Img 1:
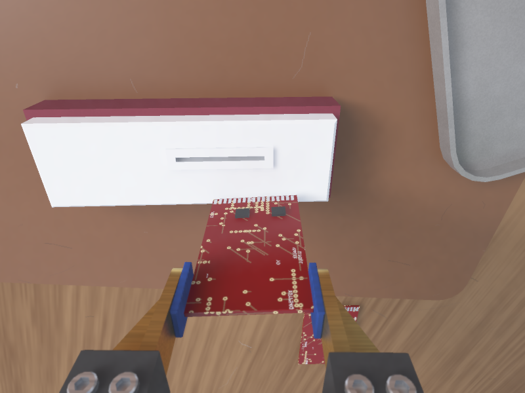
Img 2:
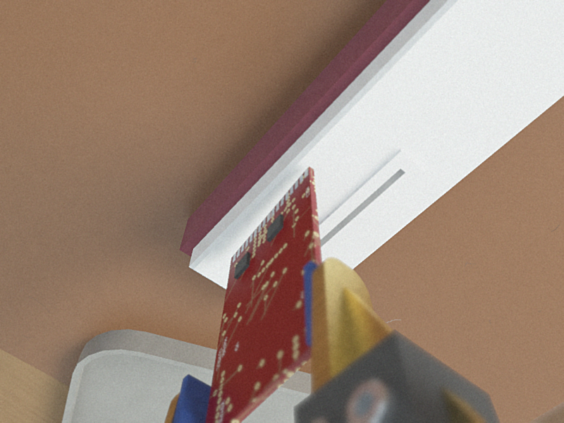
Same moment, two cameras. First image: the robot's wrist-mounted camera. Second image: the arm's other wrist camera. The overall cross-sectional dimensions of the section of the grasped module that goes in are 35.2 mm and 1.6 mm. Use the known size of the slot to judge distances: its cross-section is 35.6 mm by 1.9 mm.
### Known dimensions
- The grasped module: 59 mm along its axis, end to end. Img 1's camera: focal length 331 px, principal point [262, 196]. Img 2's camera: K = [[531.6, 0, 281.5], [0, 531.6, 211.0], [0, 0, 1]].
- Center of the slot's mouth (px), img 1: [220, 159]
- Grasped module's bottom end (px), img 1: [255, 198]
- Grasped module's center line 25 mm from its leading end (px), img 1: [252, 235]
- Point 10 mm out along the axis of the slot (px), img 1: [218, 169]
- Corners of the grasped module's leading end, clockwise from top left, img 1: [213, 199], [296, 194], [296, 197], [213, 202]
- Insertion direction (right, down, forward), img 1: [-0.04, -0.49, 0.87]
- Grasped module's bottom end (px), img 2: [270, 215]
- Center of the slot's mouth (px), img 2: [353, 214]
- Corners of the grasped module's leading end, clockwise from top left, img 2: [309, 165], [314, 168], [236, 260], [231, 257]
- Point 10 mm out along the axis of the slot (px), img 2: [357, 237]
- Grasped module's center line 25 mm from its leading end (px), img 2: [267, 274]
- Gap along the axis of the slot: 1.9 mm
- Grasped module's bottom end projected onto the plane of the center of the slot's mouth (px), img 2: [270, 211]
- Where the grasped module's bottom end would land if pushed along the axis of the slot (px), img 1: [254, 196]
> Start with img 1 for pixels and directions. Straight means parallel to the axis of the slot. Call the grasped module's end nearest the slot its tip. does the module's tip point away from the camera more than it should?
no
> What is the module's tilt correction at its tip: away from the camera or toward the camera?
The tip needs 2° away from the camera.
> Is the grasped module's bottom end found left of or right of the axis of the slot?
Right
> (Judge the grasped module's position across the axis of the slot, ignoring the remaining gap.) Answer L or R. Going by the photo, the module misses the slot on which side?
R
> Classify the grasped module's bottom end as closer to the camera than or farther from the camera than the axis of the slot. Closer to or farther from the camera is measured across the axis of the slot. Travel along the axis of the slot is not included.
Farther
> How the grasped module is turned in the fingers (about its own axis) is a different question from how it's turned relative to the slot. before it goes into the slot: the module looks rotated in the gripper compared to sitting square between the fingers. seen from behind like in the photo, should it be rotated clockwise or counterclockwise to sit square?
clockwise
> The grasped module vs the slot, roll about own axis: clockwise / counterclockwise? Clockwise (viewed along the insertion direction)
Counterclockwise
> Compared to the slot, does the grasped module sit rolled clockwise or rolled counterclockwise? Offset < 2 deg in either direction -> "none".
Counterclockwise
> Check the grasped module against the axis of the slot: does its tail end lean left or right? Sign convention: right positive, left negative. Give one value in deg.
-3
